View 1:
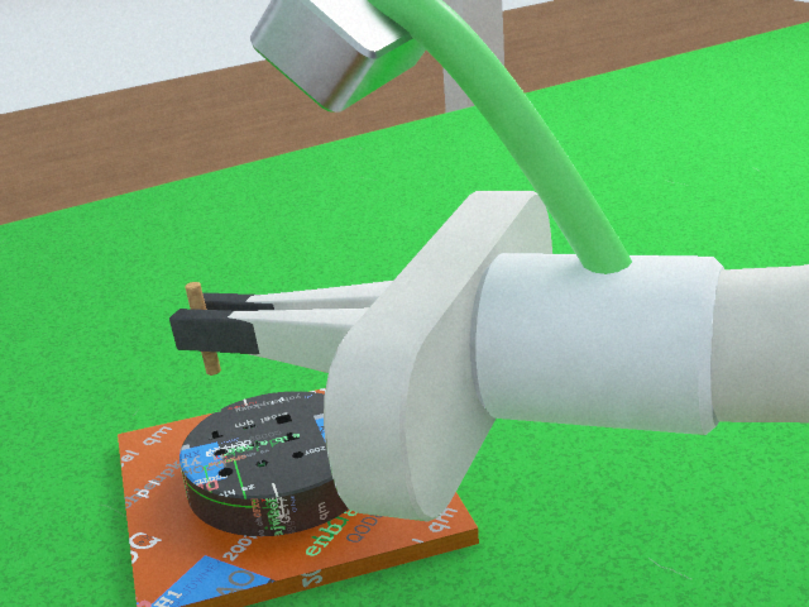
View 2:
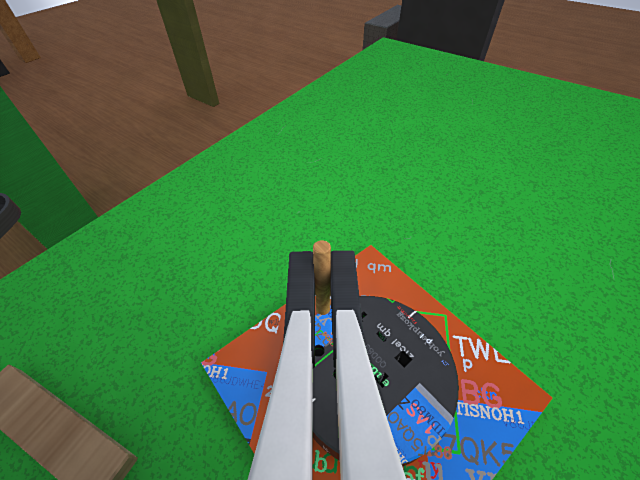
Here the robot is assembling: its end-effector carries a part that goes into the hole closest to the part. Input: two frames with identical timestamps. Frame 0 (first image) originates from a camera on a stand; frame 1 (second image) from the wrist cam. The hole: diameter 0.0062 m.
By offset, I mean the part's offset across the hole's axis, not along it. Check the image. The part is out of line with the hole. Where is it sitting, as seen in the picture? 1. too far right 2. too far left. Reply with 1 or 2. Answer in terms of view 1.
1
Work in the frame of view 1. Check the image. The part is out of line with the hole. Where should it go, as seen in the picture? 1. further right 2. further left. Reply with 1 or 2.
2
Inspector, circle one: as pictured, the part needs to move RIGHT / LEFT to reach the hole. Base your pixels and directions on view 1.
Left
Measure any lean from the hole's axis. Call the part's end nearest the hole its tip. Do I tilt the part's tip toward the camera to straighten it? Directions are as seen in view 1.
No.
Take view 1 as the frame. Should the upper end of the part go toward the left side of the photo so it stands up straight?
No
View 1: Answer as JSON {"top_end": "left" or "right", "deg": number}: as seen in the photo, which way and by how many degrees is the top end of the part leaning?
{"top_end": "left", "deg": 3}
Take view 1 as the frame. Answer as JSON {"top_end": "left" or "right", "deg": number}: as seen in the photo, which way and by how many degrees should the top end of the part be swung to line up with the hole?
{"top_end": "right", "deg": 3}
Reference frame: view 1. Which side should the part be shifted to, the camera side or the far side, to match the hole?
The camera side, 1.4 mm.
